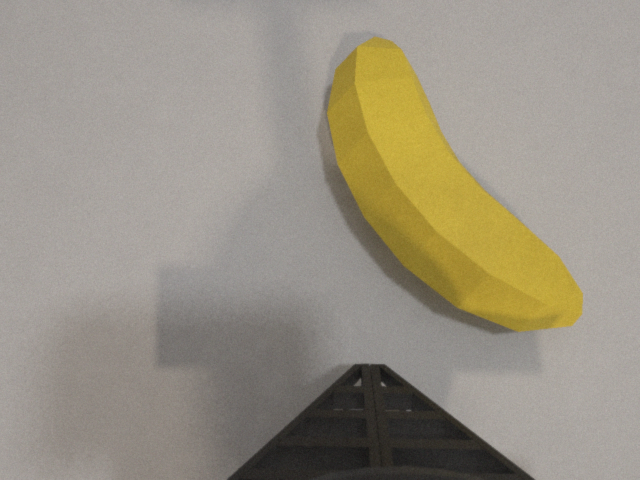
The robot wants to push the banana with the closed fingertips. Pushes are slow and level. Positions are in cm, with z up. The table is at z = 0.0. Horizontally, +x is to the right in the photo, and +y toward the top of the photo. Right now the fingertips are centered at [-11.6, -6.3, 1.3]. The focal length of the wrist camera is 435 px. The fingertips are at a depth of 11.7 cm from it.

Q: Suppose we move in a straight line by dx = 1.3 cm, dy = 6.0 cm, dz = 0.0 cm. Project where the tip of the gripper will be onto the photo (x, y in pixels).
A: [405, 164]

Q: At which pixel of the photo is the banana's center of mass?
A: [426, 182]

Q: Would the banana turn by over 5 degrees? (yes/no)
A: yes

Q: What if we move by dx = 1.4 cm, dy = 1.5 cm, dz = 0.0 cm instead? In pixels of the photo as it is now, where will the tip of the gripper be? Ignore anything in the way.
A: [419, 315]
